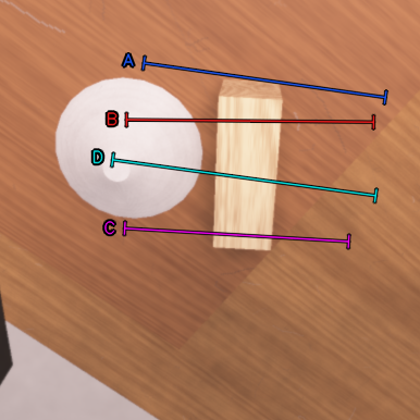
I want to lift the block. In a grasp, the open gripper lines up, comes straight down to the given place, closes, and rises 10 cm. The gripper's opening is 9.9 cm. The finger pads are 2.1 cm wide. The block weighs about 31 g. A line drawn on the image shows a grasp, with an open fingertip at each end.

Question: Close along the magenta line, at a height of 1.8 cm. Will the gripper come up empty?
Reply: No
